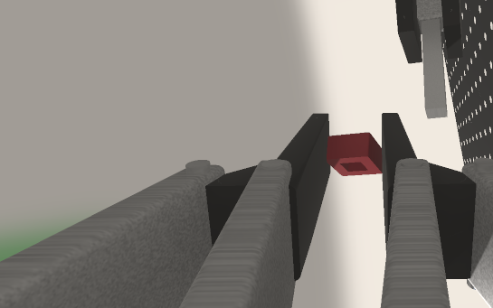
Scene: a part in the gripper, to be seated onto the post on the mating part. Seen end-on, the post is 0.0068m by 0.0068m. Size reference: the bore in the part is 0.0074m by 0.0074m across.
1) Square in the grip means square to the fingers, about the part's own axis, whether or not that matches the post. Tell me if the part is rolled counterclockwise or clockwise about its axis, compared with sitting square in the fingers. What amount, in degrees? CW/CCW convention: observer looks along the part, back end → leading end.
Counterclockwise, 19°
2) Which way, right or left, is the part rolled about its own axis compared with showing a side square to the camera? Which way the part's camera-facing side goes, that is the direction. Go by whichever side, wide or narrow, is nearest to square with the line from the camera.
Left
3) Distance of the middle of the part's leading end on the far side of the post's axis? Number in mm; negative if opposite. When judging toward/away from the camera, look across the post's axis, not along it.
8.2
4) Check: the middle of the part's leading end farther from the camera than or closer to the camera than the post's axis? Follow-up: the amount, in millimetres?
Farther, 8.2 mm
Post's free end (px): (436, 113)
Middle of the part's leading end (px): (356, 143)
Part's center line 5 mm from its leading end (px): (355, 156)
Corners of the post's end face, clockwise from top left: (424, 109), (445, 107), (447, 117), (427, 118)
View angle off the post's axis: 62°
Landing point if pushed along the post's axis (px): (357, 124)
